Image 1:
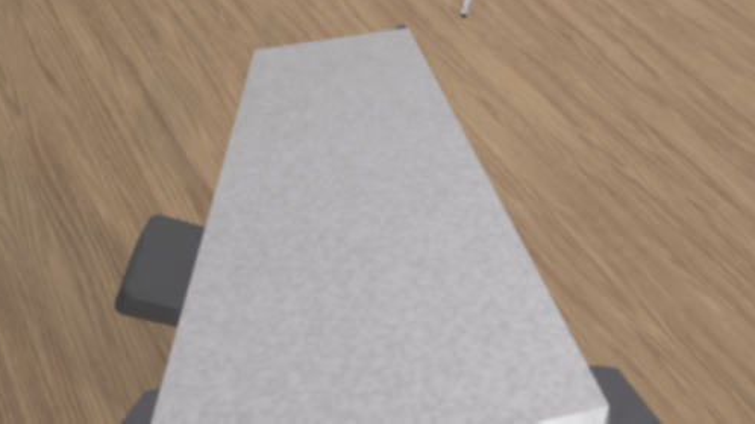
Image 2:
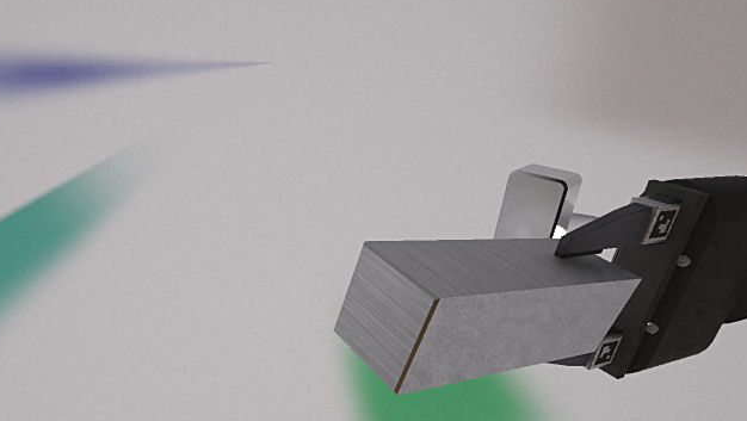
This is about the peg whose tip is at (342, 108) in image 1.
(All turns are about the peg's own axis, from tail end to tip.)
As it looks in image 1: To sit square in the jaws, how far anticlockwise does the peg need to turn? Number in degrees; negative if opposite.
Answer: -6
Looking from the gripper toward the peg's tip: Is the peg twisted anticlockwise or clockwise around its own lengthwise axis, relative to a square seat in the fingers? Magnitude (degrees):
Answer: Anticlockwise, 6°
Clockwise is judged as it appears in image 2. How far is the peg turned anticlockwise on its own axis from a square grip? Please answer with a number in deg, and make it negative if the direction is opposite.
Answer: -6
